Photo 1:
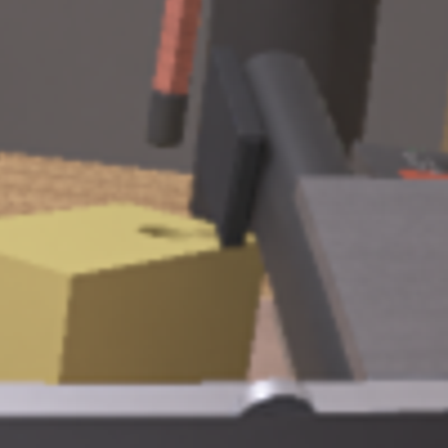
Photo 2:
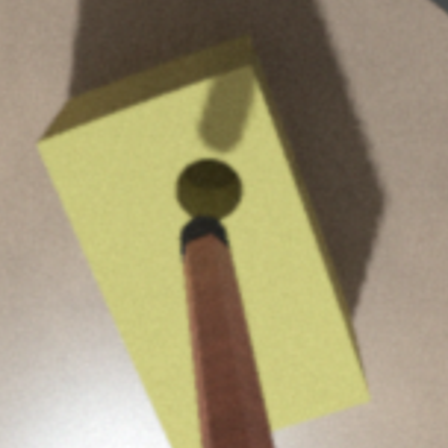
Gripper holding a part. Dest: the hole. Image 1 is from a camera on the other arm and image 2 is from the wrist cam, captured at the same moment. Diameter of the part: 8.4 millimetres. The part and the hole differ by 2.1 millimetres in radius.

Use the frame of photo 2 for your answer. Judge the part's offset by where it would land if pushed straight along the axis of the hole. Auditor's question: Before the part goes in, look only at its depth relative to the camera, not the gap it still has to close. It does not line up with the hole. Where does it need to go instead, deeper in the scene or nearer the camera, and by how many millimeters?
Nearer the camera, 3.2 mm

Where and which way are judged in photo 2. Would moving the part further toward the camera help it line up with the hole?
Yes

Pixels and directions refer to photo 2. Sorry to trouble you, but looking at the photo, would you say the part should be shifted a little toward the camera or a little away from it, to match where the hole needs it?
toward

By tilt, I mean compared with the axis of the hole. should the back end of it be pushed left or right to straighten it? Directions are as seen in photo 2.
left

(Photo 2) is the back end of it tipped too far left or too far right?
right

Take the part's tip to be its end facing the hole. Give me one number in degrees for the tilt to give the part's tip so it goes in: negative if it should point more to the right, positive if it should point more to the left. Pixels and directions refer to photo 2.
-4°
